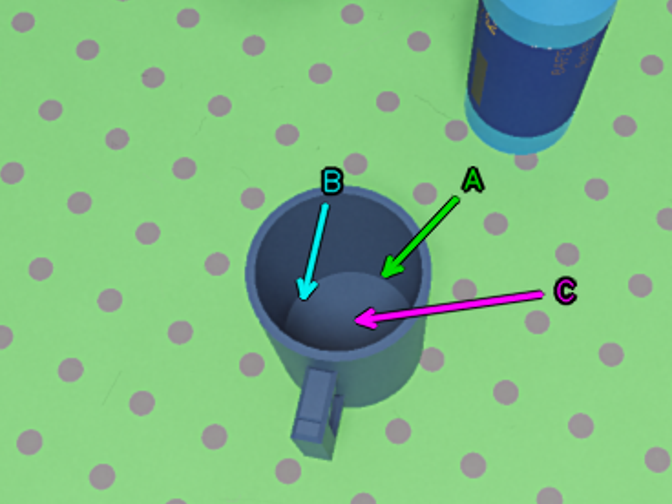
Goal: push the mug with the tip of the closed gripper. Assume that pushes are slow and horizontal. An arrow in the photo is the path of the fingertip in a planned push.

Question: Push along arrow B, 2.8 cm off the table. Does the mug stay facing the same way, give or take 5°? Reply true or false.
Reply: false
